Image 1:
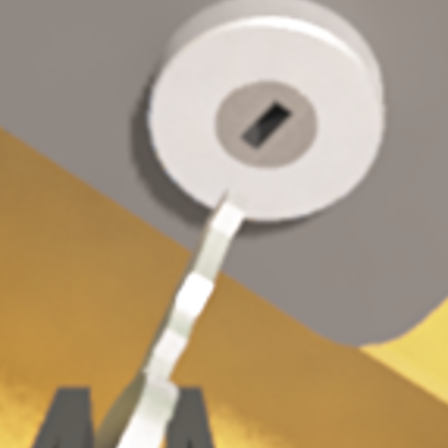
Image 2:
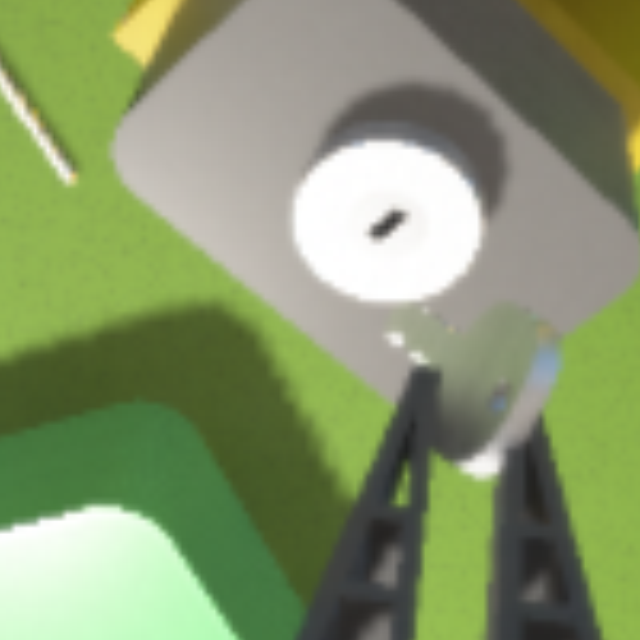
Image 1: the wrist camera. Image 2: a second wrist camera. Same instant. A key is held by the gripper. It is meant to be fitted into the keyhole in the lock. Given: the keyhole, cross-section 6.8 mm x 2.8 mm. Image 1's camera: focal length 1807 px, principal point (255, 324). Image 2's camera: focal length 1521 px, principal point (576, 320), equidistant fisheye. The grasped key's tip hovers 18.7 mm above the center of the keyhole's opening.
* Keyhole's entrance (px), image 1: (266, 125)
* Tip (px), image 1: (235, 196)
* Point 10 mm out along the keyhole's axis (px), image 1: (264, 173)
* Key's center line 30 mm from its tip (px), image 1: (127, 432)
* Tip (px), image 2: (397, 317)
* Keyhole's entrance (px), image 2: (387, 224)
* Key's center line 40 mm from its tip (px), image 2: (509, 401)
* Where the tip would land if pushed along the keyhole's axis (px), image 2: (405, 243)
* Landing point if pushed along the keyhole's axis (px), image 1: (240, 104)
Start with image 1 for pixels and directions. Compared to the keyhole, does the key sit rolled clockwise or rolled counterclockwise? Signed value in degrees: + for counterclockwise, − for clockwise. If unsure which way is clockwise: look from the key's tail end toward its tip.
11.3
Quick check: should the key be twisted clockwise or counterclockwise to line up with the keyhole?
clockwise
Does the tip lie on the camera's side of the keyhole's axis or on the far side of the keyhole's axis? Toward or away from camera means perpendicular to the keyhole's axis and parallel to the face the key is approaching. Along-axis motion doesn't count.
Camera's side
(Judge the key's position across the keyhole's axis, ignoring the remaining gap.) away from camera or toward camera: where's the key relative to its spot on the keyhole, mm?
toward camera, 3 mm
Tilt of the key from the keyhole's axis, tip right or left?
Right
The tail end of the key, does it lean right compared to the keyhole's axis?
No
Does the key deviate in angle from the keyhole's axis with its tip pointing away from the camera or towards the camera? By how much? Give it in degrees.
Towards, 24.2 deg
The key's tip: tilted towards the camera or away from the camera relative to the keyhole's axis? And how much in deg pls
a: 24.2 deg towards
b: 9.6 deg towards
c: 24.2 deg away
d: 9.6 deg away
a
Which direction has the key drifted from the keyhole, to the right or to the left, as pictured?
It has drifted to the left.
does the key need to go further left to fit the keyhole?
no
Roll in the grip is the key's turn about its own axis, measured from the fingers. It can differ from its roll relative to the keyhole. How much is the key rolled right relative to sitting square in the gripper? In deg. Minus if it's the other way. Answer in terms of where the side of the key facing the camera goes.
22.9
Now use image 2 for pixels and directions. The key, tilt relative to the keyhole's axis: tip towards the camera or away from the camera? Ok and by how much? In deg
Away, 23.6 deg
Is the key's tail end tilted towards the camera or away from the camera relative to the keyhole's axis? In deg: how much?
Towards, 23.6 deg
